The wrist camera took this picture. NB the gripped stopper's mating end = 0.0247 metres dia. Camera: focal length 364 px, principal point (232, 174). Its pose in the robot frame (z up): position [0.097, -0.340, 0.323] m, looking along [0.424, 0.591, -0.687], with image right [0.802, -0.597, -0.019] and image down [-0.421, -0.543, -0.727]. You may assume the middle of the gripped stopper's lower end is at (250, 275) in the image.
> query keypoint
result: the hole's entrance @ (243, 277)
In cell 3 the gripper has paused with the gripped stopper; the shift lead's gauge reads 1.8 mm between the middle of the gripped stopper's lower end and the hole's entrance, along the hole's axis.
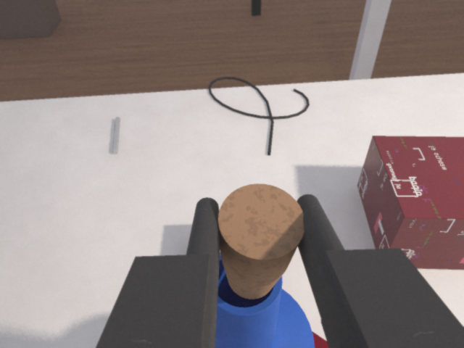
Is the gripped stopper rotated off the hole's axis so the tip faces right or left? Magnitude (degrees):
left, 3 deg
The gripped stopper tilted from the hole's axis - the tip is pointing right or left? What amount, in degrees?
left, 3 deg
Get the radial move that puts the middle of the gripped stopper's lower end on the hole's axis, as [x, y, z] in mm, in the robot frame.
[-2.4, 1.9, 0.0]
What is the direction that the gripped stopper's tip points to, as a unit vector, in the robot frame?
[0.06, 0.17, -0.98]
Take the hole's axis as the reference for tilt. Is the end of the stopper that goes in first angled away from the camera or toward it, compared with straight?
away
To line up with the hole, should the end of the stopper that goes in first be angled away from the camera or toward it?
toward
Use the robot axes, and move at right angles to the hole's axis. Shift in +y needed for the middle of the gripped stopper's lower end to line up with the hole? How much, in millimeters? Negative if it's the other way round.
1.9
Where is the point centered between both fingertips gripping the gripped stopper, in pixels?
(257, 220)
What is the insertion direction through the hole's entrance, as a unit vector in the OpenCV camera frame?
[0.02, 0.73, 0.69]
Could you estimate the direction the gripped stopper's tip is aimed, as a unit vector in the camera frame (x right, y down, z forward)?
[-0.03, 0.60, 0.80]
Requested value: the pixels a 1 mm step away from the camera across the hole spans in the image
2.2
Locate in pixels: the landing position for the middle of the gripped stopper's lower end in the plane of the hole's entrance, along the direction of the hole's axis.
(250, 277)
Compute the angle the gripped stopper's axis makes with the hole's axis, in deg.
10 deg
